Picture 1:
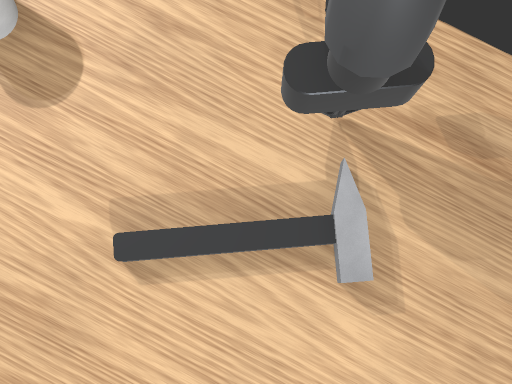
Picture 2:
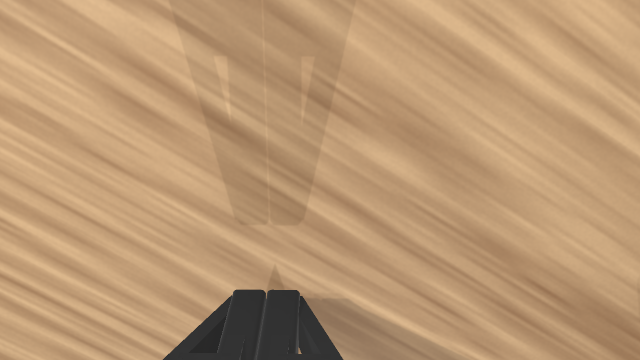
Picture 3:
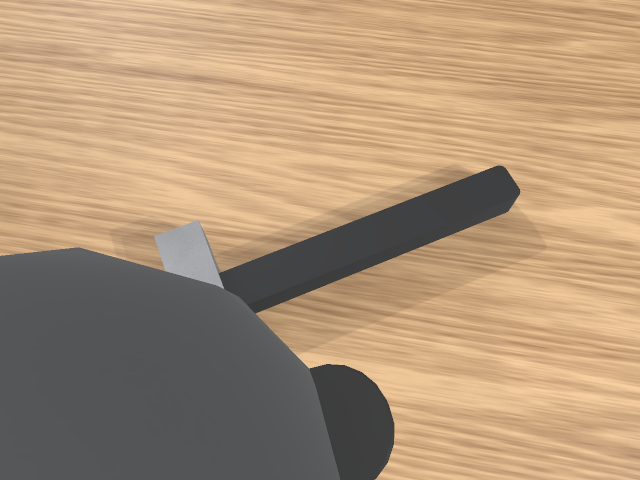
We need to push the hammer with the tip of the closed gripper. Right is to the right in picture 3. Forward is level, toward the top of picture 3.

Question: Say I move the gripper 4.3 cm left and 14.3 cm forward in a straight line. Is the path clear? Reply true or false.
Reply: false
